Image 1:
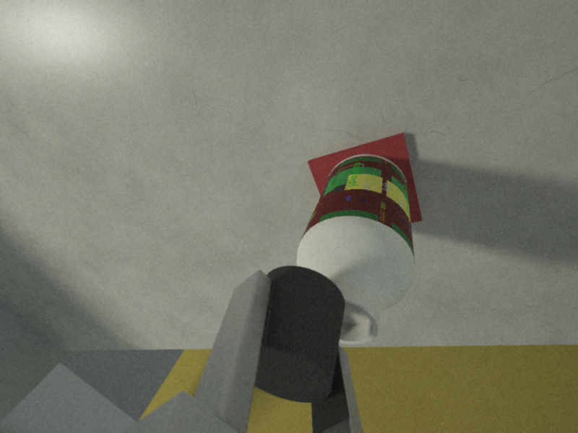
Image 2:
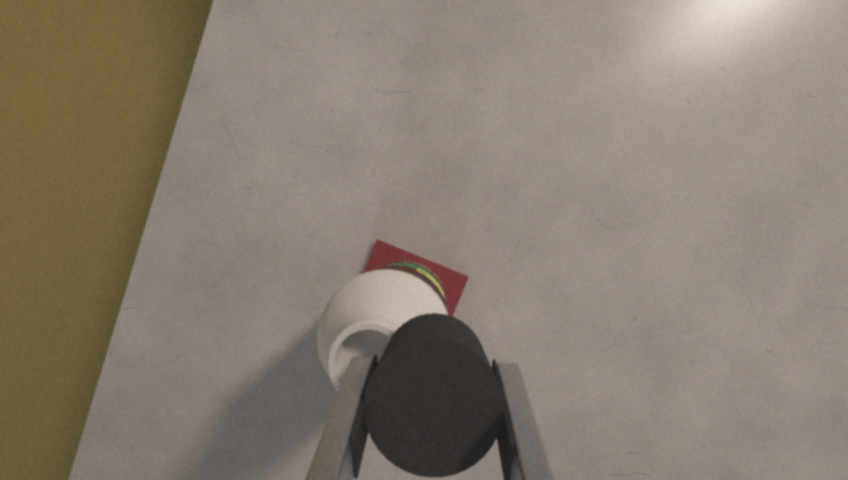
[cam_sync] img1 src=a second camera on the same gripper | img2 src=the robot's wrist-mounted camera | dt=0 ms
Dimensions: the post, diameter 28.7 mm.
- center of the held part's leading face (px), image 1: (302, 296)
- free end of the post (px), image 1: (343, 323)
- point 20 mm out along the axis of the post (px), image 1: (335, 371)
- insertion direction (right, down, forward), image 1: [0.30, -0.54, 0.79]
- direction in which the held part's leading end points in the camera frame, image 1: [0.30, -0.54, 0.79]
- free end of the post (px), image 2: (368, 364)
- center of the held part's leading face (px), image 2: (434, 363)
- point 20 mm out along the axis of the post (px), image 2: (353, 389)
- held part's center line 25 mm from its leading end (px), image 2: (433, 398)
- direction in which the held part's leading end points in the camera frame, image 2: [0.03, 0.00, 1.00]
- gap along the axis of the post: 3.2 mm
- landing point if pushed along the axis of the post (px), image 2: (434, 360)
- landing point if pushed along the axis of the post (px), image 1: (304, 290)

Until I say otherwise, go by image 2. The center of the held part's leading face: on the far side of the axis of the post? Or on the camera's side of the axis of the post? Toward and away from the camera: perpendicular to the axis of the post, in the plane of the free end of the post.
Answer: camera's side

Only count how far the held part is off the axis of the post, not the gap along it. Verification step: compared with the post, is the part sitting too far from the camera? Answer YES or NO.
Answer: NO

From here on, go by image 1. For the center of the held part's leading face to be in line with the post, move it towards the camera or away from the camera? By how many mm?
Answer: away, 13.2 mm

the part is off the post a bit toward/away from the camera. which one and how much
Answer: toward, 13.2 mm
